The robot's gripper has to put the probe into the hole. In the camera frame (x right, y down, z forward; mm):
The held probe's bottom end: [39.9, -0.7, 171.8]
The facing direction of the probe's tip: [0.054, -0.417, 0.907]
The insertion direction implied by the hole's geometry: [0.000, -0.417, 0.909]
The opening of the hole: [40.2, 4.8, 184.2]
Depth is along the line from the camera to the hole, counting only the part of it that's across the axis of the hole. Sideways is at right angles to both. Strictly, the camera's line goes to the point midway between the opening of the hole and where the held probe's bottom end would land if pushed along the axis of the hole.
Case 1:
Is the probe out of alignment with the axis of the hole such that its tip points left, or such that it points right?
Right

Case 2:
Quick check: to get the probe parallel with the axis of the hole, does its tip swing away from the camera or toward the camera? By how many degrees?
Toward, 1 deg

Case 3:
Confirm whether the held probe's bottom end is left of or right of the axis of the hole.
Right

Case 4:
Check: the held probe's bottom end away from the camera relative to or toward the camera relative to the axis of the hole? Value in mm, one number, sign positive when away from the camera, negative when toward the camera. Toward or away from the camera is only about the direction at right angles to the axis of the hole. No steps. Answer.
-9.2
